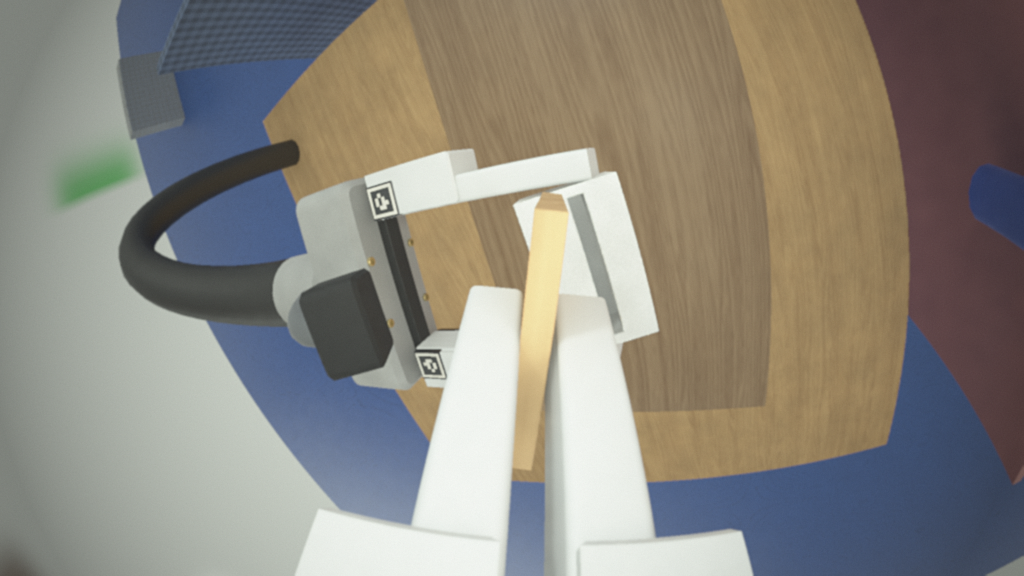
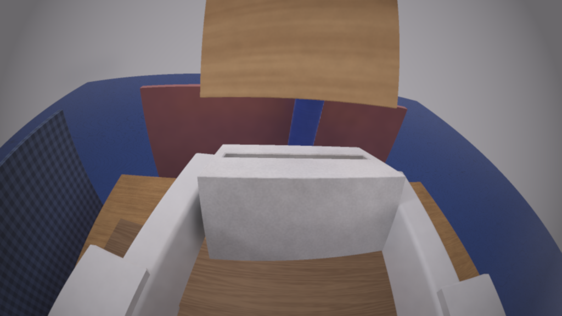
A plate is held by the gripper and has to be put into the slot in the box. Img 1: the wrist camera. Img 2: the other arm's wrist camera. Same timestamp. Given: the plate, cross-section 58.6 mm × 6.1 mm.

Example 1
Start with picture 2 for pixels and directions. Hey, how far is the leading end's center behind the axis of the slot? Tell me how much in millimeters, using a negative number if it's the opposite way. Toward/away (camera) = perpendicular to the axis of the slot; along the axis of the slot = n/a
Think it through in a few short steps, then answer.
Picture 2: leading end at (287, 98), slot at (299, 155)
Picture 1: leading end at (542, 280), slot at (597, 268)
Let g be the gap along the axis, d the offset away from picture 2's camera, and s the offset to the right in picture 2
s ≈ -4.8 mm
In picture 2 it looks 15.9 mm out along the axis: 0.96 g + 0.27 d + 0.01 s = 15.9
In picture 1 it looks -18.6 mm across the axis (right is positive): 0.96 d - 0.27 s = -18.6
Solving: g = 22.4 mm, d = -20.7 mm
Answer: -20.7
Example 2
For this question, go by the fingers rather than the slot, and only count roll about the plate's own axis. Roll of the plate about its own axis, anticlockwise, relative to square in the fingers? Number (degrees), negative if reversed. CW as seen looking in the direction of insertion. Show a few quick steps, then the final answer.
Across its leading end, its midline runs from (206, 97) to (394, 108)
Square in the fingers, that would run from (205, 97) to (394, 108)
So it's rolled about 0°
Answer: 0
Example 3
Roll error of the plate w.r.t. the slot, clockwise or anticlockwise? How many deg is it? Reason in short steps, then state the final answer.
Across its leading end, its midline runs from (206, 97) to (394, 108)
Matched to the slot, that would run from (186, 98) to (380, 106)
So it's rolled about 25° clockwise
Answer: 25° clockwise
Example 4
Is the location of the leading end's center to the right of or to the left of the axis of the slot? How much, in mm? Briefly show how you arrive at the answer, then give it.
Leading end at (287, 98), slot at (299, 155)
Gap along the axis ≈ 22.3 mm
Pushed straight in, it lands at (284, 173)
Its miss has a component of 13.7 px to the left
Scale that way ≈ 2.87 px/mm
Offset = 13.7 / 2.87 = 4.8 mm
Answer: 4.8 mm left
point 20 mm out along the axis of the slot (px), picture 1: (604, 282)
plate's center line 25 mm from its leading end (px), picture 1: (539, 305)
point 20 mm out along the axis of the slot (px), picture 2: (302, 104)
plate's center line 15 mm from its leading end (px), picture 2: (289, 46)
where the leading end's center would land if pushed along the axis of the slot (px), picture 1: (544, 264)
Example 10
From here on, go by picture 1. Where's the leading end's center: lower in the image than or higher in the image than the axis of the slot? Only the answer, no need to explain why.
higher
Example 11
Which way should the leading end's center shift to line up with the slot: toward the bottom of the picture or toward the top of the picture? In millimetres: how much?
0.7 mm down
